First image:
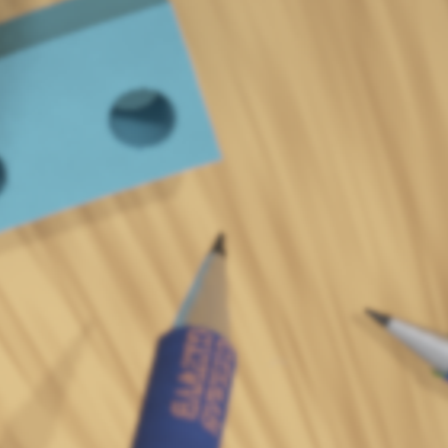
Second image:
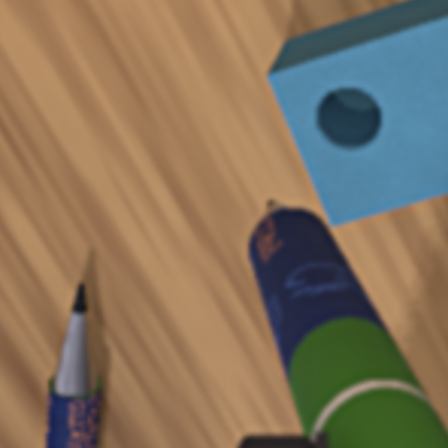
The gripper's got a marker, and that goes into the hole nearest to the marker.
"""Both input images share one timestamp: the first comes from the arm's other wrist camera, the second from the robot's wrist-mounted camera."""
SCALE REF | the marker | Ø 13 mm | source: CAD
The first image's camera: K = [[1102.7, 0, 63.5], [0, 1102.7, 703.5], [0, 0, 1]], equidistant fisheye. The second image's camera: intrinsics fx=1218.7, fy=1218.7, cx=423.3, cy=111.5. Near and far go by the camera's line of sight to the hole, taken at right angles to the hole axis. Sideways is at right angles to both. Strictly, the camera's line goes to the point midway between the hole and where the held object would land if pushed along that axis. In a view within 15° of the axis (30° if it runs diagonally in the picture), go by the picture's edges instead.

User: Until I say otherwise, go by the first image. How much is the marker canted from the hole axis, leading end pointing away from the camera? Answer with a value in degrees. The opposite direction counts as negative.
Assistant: -6.2
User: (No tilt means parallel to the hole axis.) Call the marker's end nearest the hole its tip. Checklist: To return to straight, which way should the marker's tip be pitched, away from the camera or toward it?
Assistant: The tip should be pitched 6.2° away from the camera.
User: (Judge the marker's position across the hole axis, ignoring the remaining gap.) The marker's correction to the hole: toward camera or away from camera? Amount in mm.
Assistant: Toward camera, 4.7 mm.
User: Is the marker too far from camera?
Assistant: Yes
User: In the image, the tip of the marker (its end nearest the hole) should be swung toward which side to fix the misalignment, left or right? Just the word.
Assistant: left
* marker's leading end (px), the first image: (221, 234)
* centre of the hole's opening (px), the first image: (142, 119)
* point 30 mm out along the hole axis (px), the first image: (163, 185)
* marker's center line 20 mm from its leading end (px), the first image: (204, 314)
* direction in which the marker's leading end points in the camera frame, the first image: [0.22, -0.89, 0.39]
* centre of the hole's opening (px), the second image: (349, 118)
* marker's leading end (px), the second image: (271, 203)
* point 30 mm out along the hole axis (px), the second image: (329, 179)
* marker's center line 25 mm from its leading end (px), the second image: (287, 241)
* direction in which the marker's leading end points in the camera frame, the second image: [-0.22, -0.16, 0.96]
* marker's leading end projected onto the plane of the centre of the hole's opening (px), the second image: (310, 108)
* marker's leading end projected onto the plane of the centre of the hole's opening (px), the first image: (181, 128)
